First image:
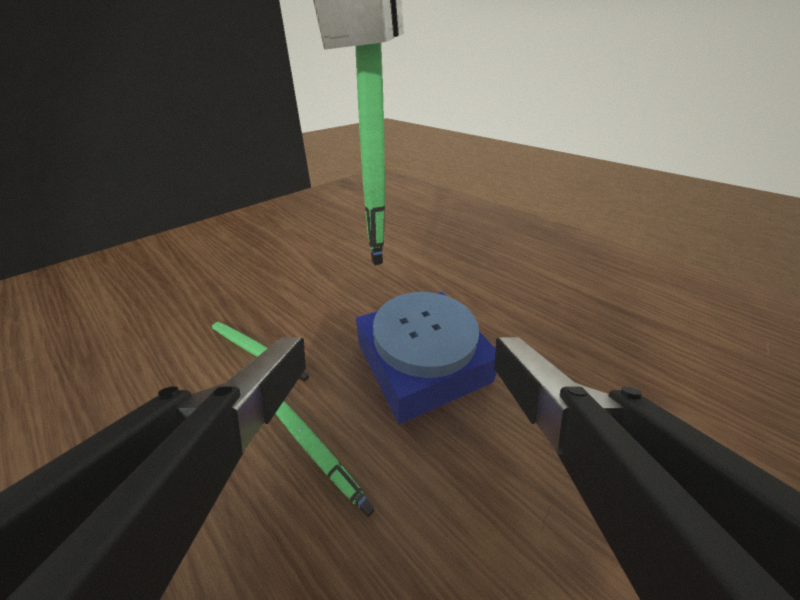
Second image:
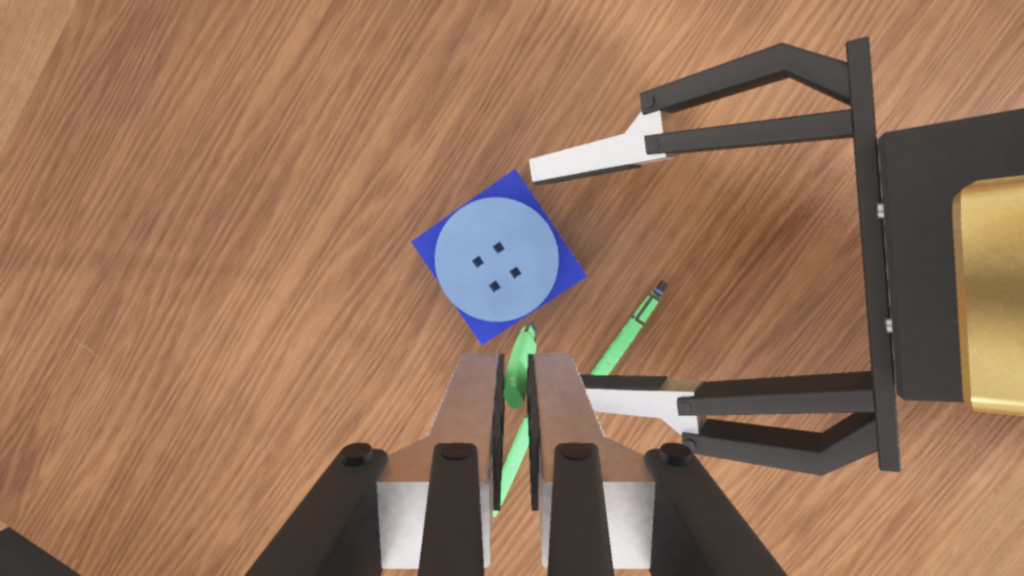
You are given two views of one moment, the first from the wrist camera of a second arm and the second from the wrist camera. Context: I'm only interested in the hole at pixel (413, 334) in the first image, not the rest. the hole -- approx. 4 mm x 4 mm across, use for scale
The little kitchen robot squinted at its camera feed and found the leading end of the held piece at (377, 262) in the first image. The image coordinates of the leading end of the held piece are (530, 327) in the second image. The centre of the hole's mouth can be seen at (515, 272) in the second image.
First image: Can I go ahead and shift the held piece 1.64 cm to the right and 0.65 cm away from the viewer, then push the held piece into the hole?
No. Twist the held piece 4° anticlockwise, as seen from its rear end. Then make that move, and guide it straight in.
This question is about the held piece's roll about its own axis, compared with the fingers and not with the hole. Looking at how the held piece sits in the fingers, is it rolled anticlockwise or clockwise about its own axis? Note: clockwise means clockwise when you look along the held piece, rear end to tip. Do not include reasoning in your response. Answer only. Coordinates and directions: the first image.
anticlockwise
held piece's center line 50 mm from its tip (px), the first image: (371, 114)
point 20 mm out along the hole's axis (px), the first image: (415, 304)
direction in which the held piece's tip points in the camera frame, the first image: [-0.01, 0.77, 0.64]
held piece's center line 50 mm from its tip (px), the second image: (521, 363)
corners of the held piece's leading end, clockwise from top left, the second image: (525, 326), (532, 322), (535, 329), (529, 333)
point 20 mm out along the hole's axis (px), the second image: (511, 277)
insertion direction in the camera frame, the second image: [0.07, -0.12, 0.99]
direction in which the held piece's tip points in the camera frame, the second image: [0.08, -0.12, 0.99]
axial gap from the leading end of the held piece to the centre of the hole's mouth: 4.67 cm
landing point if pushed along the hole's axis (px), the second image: (535, 307)
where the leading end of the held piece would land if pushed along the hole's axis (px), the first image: (380, 344)
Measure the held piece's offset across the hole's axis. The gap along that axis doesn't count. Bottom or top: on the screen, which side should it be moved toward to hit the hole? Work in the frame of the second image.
top
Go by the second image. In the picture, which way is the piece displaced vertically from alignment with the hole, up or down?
Down
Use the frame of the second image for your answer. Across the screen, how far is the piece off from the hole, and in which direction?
8.9 mm to the right
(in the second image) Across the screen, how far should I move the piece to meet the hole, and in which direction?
8.9 mm to the left
